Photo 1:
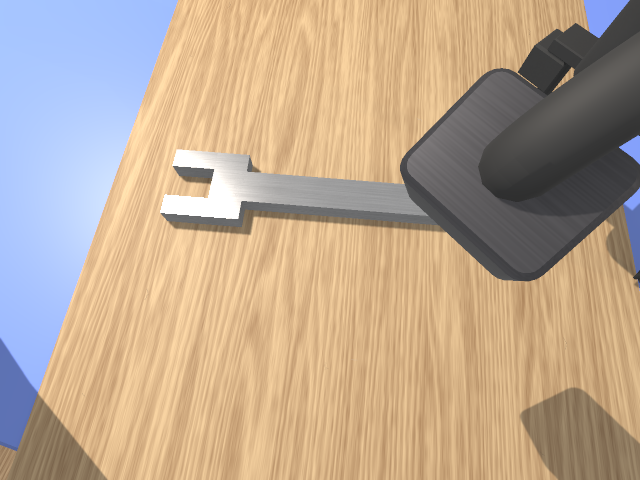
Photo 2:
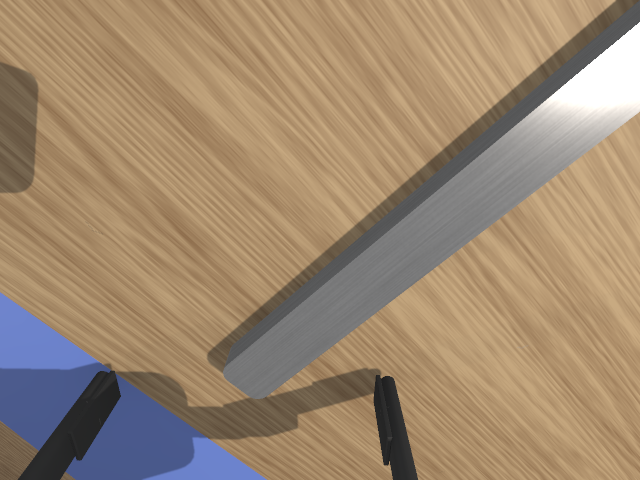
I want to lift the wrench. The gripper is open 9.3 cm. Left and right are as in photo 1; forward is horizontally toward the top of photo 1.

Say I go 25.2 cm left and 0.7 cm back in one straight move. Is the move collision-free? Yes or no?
No
